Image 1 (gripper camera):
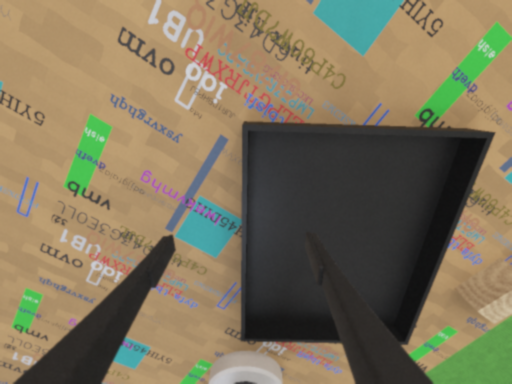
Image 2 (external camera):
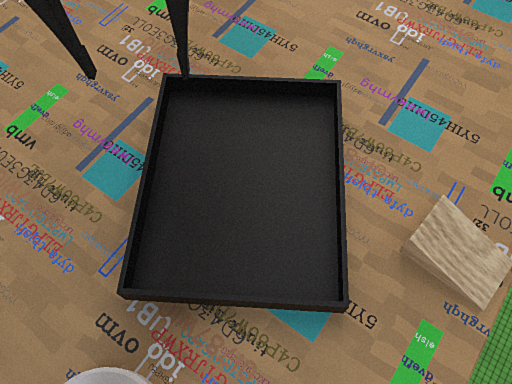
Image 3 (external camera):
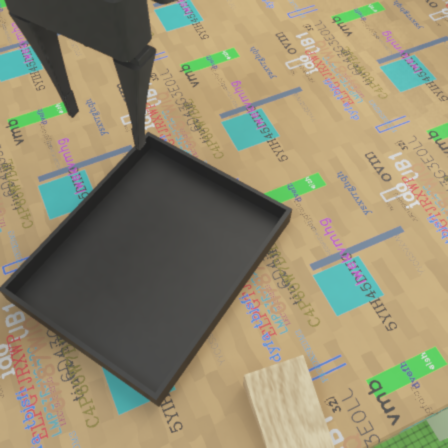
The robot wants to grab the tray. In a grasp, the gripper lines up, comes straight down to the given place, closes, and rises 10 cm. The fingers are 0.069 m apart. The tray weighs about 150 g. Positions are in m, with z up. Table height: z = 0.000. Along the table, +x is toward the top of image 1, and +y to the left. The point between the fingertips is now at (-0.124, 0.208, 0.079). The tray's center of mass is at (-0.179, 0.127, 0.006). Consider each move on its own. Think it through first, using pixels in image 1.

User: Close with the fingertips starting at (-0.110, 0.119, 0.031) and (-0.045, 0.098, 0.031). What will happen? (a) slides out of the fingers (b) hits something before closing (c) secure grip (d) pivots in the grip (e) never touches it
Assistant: Open fingertips: (371, 185) and (427, 81)
Their height above the table: 0.031 m
Way in: clear.
Between the pads: nothing. They close 0.008 m short of it.
Answer: e

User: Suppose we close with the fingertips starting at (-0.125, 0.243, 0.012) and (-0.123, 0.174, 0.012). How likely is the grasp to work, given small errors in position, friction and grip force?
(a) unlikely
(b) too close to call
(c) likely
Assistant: Open fingertips: (202, 193) and (288, 191)
Their height above the table: 0.012 m
Way in: clear.
The fingers overlap it by 0.011 m from their tips.
Width at the pads: 0.003 m
Once gripped, the pads press on it head-on.
Weight: about 150 g
Center of mass: (335, 245), 0.098 m horizontally from the middle of where it's gripped
The pads can hold that.
Answer: c

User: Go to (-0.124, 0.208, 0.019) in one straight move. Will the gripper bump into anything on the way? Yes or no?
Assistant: Path of the gripper's tip: (239, 240) to (245, 196)
Height above the table: 0.079 m to 0.019 m
Nothing is in the way.
Answer: No

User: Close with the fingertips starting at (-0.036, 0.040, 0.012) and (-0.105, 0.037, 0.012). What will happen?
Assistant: Open fingertips: (500, 69) and (468, 170)
Their height above the table: 0.012 m
Way in: a finger hits the tray at (476, 177).
Answer: A finger hits the tray on the way in.

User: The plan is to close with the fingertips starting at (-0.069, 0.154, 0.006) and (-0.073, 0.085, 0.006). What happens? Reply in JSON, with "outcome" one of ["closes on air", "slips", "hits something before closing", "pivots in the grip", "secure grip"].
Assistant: Open fingertips: (319, 120) and (412, 125)
Their height above the table: 0.006 m
Way in: a finger hits the tray at (323, 130).
Answer: {"outcome": "hits something before closing"}
